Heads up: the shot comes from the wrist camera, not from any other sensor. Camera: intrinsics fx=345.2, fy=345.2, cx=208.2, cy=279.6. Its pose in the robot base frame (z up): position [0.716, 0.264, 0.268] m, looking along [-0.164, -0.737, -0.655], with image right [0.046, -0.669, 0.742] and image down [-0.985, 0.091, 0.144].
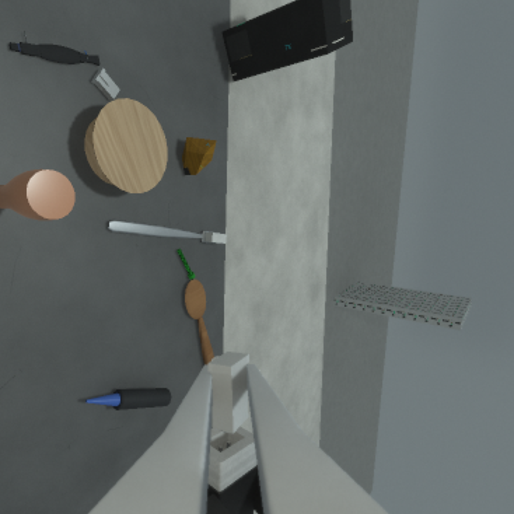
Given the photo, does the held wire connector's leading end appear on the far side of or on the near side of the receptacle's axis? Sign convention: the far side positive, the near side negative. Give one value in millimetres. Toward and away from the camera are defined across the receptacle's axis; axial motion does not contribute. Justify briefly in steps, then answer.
Tip at (231, 423), receptacle at (224, 439)
Gap along the axis ≈ 6.1 mm
Pushed straight in, it lands at (229, 445)
Its miss has a component of 6.3 px to the near side
Scale that way ≈ 2.42 px/mm
Offset = 6.3 / 2.42 = 2.6 mm
Answer: -2.6
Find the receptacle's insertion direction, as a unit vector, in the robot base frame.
[-1.00, 0.00, 0.01]
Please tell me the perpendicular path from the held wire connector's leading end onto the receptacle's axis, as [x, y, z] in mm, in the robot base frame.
[0.0, -1.3, -2.6]
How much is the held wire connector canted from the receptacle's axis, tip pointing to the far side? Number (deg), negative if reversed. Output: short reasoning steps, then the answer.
If it were straight, the held wire connector would be seen about 59° from end-on
It's seen about 63° from end-on
Its tail end leans 63 - 59 = 4° to the far side, so its tip points to the near side
Answer: -4
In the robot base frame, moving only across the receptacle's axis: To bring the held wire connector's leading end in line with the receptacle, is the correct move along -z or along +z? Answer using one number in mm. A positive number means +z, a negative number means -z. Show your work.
Move right ≈ -1.3 mm, along [0.01, -0.60, 0.80]
Move to the far side ≈ 2.6 mm, along [-0.01, -0.80, -0.60]
z: -1.3 × 0.8 + 2.6 × -0.6 = -2.6 mm
Answer: -2.6
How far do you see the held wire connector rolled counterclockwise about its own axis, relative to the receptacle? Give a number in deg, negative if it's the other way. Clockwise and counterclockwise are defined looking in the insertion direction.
+17
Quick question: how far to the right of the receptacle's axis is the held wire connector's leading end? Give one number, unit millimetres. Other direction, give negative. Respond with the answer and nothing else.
+1.3
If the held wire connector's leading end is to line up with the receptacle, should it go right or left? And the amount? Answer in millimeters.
Left, 1.3 mm
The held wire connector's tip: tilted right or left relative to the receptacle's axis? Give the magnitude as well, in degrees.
Right, 4°
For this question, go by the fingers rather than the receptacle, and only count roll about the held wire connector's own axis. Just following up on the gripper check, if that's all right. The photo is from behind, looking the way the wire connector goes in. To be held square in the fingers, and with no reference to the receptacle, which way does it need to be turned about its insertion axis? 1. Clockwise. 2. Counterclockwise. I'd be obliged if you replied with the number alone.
2
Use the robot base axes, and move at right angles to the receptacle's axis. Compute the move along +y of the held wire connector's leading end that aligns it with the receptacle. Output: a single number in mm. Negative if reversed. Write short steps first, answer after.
Move right ≈ -1.3 mm, along [0.01, -0.60, 0.80]
Move to the far side ≈ 2.6 mm, along [-0.01, -0.80, -0.60]
y: -1.3 × -0.6 + 2.6 × -0.8 = -1.3 mm
Answer: -1.3
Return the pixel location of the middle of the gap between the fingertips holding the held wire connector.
(229, 374)
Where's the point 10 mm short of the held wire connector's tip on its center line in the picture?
(229, 384)
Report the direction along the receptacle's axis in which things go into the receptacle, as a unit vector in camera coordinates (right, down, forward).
[-0.04, 0.99, 0.16]
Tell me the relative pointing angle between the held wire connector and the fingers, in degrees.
95°
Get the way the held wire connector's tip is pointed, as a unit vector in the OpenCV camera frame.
[0.03, 1.00, 0.08]
